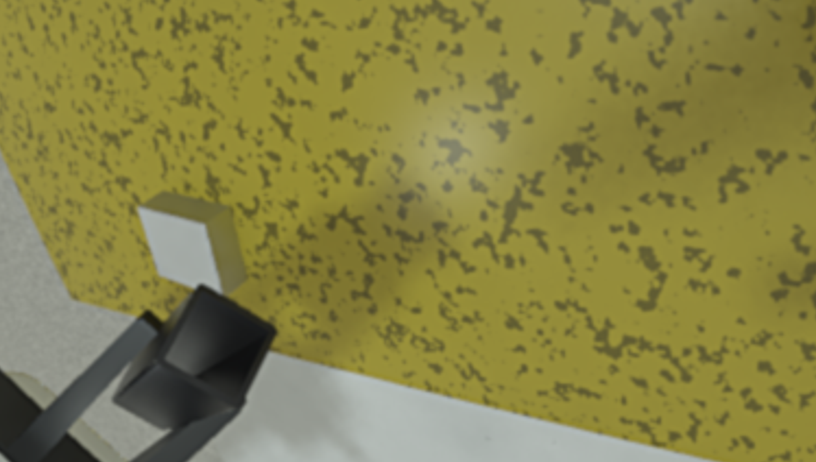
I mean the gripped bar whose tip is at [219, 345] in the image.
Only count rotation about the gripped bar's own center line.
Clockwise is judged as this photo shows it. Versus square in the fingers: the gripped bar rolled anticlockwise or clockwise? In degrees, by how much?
12.8° anticlockwise
